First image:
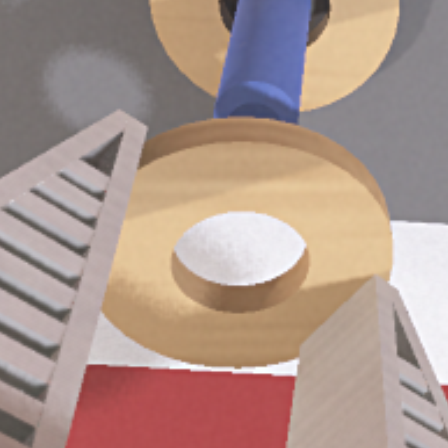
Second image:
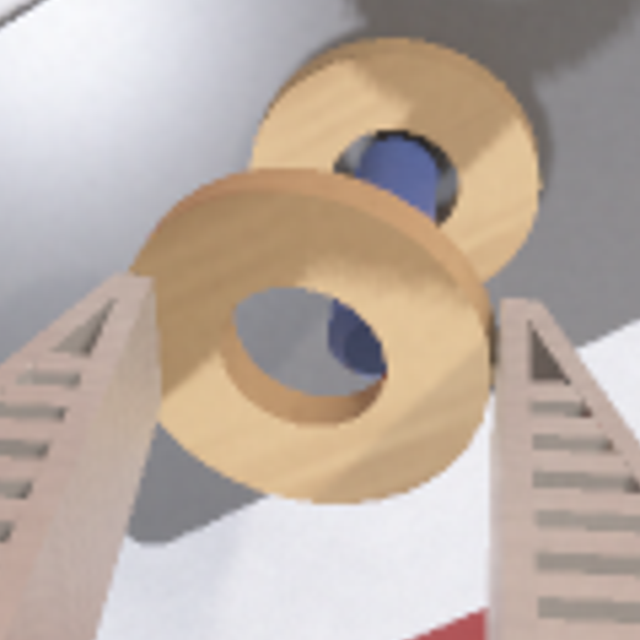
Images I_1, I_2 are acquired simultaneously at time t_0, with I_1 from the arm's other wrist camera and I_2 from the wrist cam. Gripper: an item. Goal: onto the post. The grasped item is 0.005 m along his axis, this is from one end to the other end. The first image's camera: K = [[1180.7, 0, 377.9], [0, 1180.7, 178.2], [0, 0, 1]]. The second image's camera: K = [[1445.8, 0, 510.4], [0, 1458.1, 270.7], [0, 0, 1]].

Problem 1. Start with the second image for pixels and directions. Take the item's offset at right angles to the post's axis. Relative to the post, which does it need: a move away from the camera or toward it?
away
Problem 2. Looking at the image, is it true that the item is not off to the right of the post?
Yes
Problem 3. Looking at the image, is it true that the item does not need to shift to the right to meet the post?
No
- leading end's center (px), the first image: (240, 237)
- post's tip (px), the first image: (254, 126)
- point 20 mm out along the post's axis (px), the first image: (238, 221)
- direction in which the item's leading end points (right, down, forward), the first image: [-0.10, -0.63, 0.77]
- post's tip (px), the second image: (374, 349)
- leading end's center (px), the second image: (315, 329)
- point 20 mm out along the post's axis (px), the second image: (358, 475)
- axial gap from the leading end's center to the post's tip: 9.1 mm
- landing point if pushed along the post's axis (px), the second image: (325, 277)
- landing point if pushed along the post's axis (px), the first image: (246, 194)
